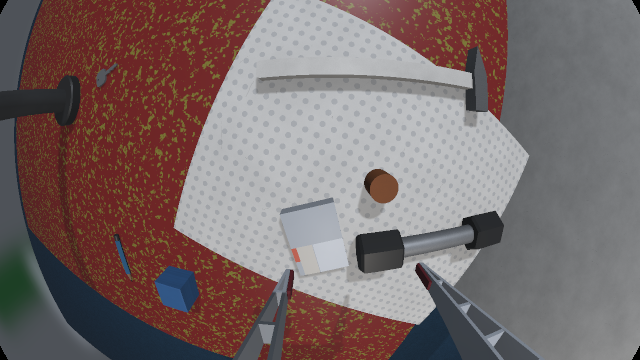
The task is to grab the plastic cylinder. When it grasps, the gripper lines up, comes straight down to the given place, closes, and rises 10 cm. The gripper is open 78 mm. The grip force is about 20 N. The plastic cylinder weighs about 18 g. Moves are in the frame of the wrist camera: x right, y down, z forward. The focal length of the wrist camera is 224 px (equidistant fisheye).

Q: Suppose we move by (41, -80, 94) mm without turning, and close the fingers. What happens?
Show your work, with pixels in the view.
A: Open fingertips: (344, 157) and (416, 158)
Their height above the table: 11 mm
Way in: clear.
Between the pads: nothing. They close 11 mm to the side of it.
Answer: The fingers miss it, and close on air.
